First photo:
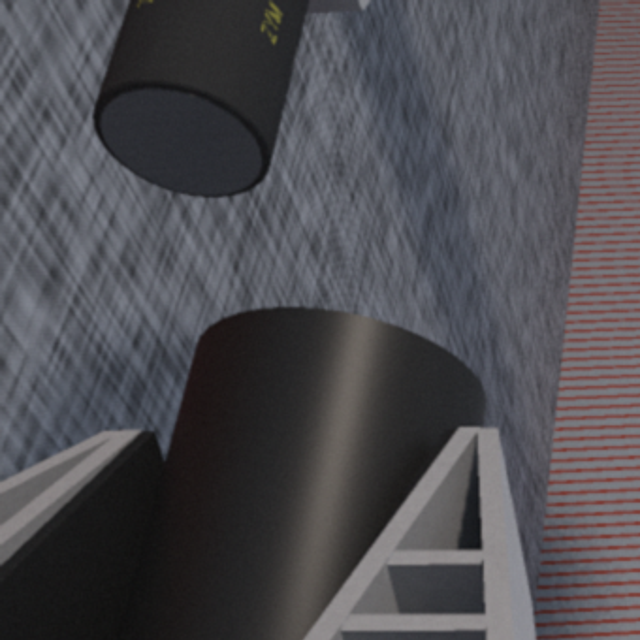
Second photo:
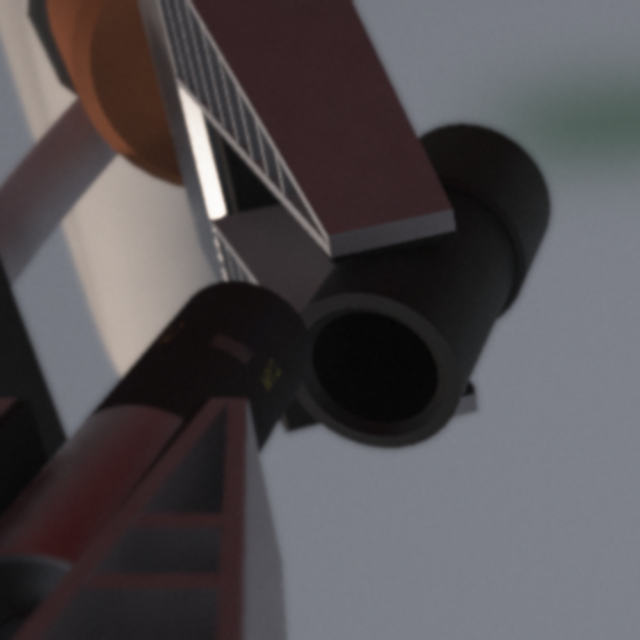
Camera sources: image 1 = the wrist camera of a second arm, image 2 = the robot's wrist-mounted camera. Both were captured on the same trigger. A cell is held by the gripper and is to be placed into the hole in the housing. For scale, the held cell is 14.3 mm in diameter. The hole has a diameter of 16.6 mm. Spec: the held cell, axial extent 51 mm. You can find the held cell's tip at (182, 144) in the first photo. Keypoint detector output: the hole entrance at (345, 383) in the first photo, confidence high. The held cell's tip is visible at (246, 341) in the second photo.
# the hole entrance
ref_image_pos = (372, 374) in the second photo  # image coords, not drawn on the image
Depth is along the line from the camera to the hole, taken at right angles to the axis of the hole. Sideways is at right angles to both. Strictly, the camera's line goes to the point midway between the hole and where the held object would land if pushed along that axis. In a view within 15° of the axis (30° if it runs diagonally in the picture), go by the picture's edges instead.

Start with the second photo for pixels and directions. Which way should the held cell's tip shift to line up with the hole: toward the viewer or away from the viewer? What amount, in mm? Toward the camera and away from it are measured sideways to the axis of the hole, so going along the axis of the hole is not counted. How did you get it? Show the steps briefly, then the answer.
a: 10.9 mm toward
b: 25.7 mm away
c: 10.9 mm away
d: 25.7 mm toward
The second photo: leading end at (246, 341), hole at (372, 374)
The first photo: leading end at (182, 144), hole at (345, 383)
Let g be the gap along the axis, d the offset away from the second photo's camera, and s the offset to the right in the second photo
s ≈ -13.8 mm
In the second photo it looks 3.5 mm out along the axis: 0.59 g + 0.81 d + 0.06 s = 3.5
In the first photo it looks 17.8 mm out along the axis: 0.88 g + 0.42 d - 0.2 s = 17.8
Solving: g = 22.3 mm, d = -10.9 mm
Answer: c
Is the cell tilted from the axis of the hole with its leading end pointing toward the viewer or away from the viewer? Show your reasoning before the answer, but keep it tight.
If it were straight, the cell would be seen about 38° from end-on
It's seen about 32° from end-on
Its back end leans 38 - 32 = 6° toward the viewer, so its leading end points away from the viewer
Answer: Away
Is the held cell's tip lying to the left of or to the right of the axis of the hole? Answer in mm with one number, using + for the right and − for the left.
-13.8
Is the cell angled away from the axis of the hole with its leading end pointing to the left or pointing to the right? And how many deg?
Left, 1°
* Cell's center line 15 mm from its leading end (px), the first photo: (215, 28)
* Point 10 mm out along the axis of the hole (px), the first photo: (366, 284)
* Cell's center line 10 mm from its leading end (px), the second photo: (216, 383)
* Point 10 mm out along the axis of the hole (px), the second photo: (348, 415)
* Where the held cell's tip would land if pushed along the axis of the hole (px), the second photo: (314, 252)
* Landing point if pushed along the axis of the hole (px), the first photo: (120, 356)
